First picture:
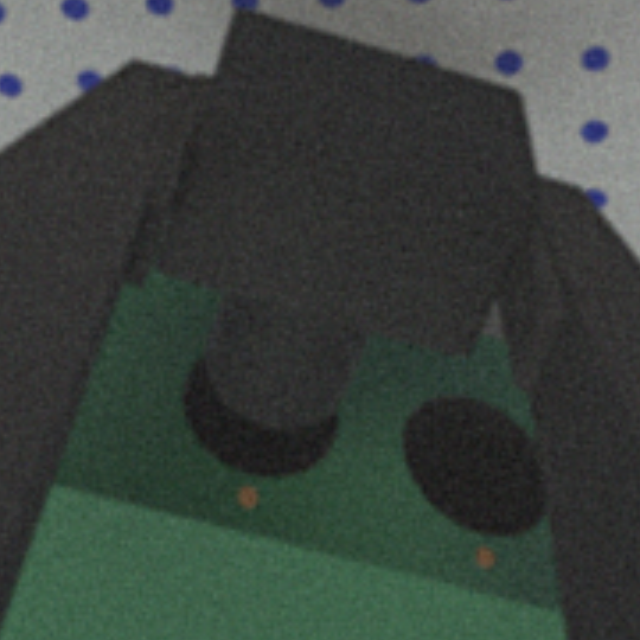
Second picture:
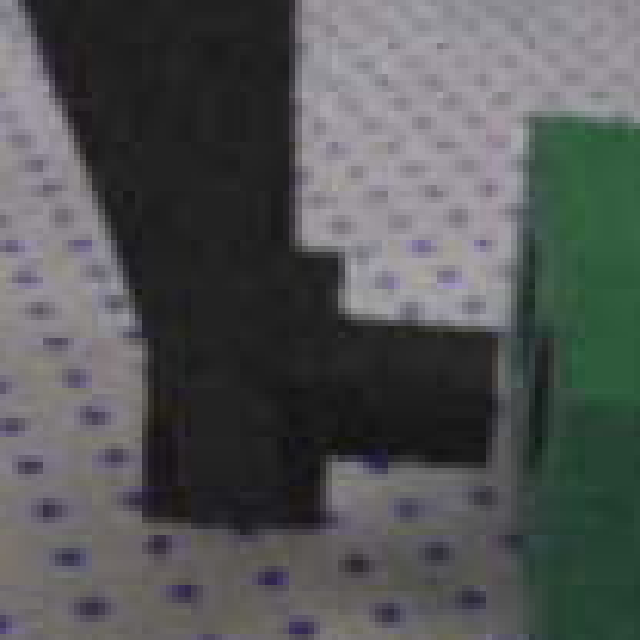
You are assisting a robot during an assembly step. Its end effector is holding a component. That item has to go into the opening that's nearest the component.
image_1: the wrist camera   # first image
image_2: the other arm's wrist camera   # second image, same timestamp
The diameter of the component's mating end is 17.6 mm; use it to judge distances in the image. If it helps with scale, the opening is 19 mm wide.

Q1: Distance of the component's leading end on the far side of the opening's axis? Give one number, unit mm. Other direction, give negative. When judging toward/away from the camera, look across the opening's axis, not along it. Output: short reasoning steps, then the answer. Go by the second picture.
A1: The second picture: leading end at (492, 399), opening at (539, 399)
The first picture: leading end at (274, 368), opening at (261, 404)
Let g be the gap along the axis, d the offset away from the second picture's camera, and s the offset downward in the second picture
s ≈ 0.4 mm
In the second picture it looks 5.7 mm out along the axis: 0.99 g + 0.1 d = 5.7
In the first picture it looks -0.1 mm across the axis (right is positive): 0.78 d - 0.62 s = -0.1
Solving: g = 5.7 mm, d = 0.2 mm
Answer: 0.2
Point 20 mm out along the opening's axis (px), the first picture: (307, 282)
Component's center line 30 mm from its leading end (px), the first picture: (350, 171)
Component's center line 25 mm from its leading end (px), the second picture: (286, 383)
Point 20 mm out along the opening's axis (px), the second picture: (376, 387)
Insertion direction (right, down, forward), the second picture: [0.98, 0.07, 0.18]
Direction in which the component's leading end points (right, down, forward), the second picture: [0.98, 0.08, 0.17]
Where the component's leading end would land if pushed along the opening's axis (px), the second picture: (538, 402)
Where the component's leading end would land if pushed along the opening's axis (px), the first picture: (262, 401)
